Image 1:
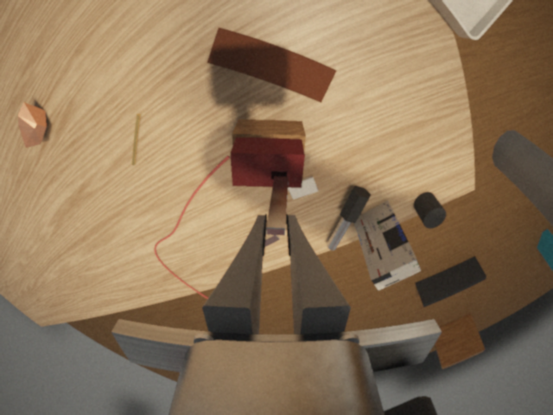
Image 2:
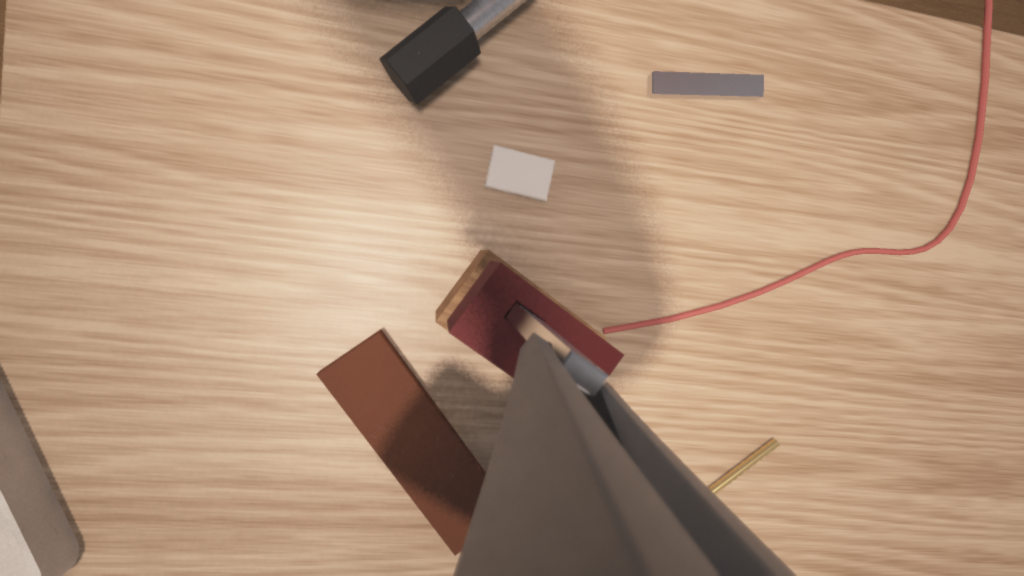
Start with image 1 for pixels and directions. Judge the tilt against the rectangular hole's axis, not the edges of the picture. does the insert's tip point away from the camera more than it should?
yes
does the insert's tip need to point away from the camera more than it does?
no
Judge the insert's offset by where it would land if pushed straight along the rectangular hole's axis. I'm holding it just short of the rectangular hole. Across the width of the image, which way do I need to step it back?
To the left.
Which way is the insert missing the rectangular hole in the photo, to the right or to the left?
It's missing it to the right.
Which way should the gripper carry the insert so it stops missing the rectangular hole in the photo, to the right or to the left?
It should carry it to the left.
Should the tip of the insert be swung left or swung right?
It should be swung left.
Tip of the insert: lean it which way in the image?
Left
